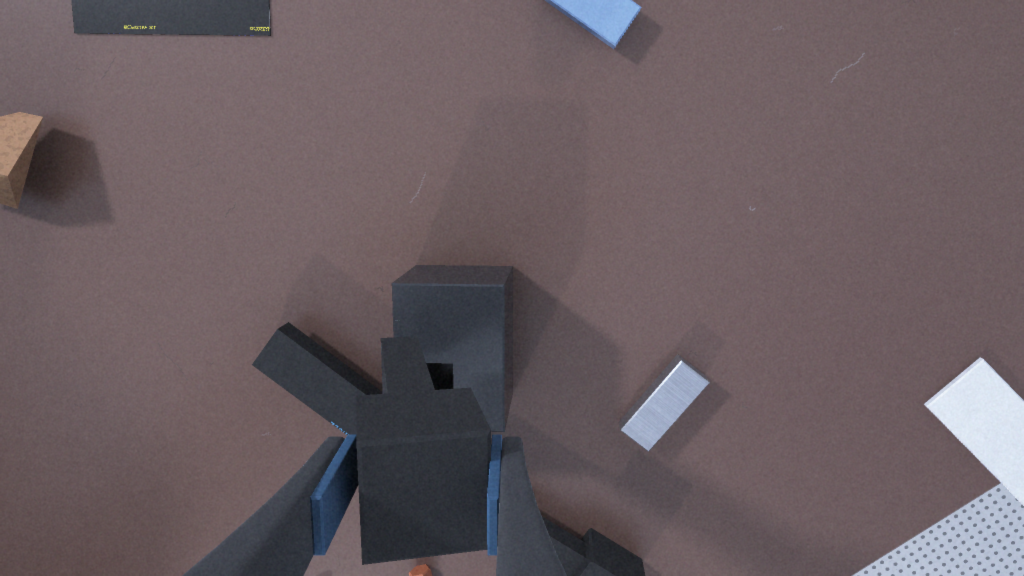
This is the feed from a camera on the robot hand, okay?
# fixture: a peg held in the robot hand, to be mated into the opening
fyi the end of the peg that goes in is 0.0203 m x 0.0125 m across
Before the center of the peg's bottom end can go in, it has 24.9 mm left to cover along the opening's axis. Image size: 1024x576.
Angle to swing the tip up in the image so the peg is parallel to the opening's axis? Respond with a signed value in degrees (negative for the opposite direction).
0
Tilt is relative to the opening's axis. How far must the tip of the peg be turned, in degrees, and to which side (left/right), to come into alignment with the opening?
16 degrees, right
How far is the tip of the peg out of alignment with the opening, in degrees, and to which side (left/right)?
16 degrees, left
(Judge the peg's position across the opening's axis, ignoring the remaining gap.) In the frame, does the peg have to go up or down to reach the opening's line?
It has to go down in the frame.
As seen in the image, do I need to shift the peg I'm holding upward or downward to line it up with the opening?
downward
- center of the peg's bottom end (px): (399, 365)
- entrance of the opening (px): (437, 388)
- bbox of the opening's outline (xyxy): [419, 362, 453, 414]
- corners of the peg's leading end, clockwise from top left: (380, 338), (417, 336), (418, 391), (382, 394)
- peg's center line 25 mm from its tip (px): (404, 388)
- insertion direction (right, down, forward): [0.07, -0.18, 0.98]
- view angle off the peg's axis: 17°
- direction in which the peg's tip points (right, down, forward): [-0.22, -0.19, 0.96]
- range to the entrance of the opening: 27.6 cm
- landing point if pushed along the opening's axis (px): (414, 346)
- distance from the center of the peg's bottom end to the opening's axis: 18.8 mm
